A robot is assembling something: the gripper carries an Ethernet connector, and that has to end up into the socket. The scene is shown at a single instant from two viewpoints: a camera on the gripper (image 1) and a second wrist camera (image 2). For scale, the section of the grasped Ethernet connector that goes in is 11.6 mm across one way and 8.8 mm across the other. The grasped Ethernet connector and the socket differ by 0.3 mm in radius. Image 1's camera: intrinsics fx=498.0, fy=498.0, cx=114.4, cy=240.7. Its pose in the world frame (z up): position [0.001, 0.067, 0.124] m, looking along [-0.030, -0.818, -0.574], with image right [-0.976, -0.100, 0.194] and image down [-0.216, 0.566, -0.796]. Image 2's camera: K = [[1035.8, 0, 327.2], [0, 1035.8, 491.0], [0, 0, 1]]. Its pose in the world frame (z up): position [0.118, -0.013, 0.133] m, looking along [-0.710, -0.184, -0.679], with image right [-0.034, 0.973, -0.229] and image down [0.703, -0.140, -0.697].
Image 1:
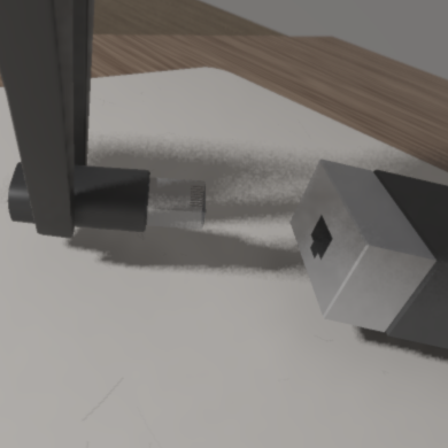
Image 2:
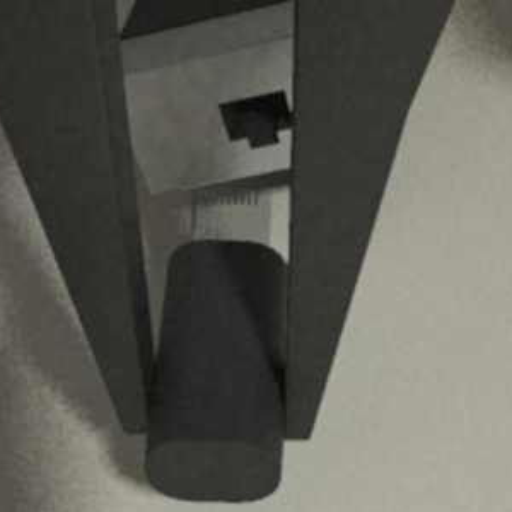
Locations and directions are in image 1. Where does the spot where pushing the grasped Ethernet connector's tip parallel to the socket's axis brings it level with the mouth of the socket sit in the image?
(323, 231)
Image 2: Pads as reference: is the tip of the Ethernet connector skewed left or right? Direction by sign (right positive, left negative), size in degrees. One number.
-1
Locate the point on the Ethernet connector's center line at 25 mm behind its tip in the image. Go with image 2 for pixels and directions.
(224, 322)
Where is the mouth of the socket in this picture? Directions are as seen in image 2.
(256, 116)
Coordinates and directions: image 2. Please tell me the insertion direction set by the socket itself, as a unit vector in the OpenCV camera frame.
[0.03, -0.70, 0.71]
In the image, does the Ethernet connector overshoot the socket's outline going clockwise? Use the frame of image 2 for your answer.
Yes.
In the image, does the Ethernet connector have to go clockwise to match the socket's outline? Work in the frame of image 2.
No.
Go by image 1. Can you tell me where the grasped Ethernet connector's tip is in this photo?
(204, 205)
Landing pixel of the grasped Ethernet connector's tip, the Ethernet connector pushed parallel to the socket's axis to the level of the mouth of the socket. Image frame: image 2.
(252, 109)
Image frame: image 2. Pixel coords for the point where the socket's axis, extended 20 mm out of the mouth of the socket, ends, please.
(246, 171)
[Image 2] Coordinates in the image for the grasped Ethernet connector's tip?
(233, 204)
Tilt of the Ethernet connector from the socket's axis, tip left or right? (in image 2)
left
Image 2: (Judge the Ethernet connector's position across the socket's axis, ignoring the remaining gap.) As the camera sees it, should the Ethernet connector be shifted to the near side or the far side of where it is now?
the far side
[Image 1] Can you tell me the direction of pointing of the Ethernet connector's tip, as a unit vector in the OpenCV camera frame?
[0.99, 0.08, -0.07]
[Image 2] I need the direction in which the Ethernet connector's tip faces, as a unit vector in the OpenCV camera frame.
[0.00, -0.81, 0.58]
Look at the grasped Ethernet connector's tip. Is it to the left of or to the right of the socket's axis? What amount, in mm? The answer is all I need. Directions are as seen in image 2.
1.0 mm left
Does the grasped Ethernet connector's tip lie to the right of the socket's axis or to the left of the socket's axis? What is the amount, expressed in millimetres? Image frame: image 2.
1.0 mm left
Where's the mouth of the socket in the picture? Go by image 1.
(321, 236)
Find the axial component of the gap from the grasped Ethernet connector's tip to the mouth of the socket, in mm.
32.9
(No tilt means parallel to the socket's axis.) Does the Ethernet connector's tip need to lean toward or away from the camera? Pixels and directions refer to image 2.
It needs to lean away from the camera.
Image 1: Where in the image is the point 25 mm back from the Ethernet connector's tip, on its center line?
(110, 198)
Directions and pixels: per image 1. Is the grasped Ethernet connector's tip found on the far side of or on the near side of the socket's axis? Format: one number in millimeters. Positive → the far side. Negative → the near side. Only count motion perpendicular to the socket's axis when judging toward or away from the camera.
-0.3
